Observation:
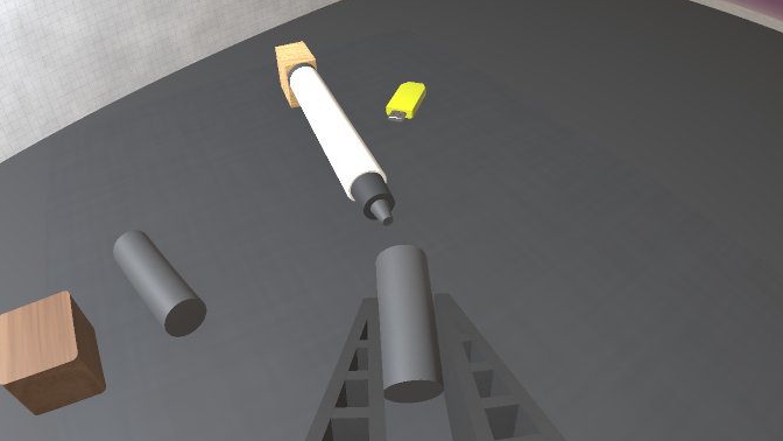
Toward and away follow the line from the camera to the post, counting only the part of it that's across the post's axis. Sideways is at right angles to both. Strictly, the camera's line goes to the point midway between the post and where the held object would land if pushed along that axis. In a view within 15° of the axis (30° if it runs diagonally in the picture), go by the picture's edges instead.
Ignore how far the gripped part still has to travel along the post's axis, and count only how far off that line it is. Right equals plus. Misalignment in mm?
-2.7 mm
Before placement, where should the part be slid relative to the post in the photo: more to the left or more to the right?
It should be slid more to the right.
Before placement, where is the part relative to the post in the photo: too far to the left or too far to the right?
It's too far to the left.
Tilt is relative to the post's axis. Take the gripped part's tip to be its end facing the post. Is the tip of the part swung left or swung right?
It's swung right.
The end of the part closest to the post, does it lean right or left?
It leans right.
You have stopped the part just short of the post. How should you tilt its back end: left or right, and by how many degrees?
Right, 19.0°
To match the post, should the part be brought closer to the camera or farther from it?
Farther
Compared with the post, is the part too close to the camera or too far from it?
Too close
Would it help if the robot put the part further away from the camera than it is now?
Yes
